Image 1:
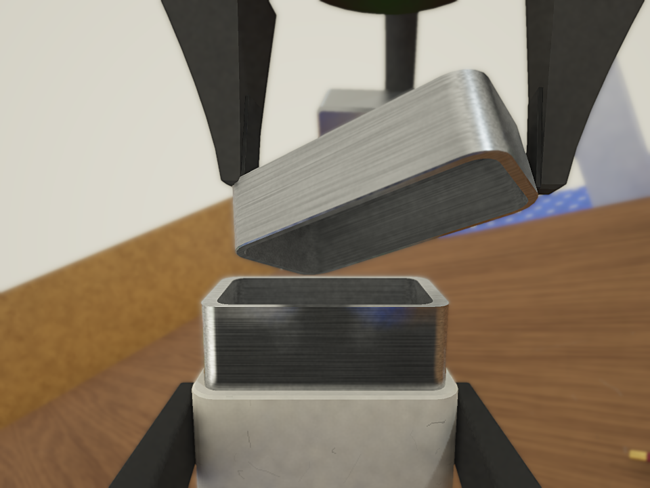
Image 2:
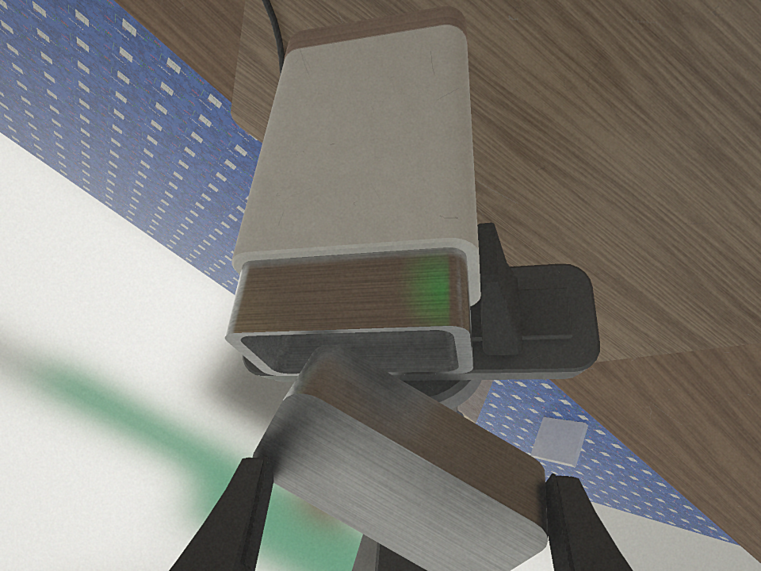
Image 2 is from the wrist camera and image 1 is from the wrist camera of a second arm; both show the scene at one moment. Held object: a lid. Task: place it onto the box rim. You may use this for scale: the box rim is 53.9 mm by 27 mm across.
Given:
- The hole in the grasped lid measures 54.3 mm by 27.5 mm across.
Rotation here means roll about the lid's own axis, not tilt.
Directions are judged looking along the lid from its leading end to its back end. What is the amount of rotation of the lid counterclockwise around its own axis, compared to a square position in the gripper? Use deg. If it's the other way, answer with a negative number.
25.4
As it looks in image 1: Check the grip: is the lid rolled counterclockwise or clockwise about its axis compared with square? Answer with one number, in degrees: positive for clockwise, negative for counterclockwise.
-25.4
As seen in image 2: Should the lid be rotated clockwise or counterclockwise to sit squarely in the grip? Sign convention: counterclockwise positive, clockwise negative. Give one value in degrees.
25.4
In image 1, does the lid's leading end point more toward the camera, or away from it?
Toward
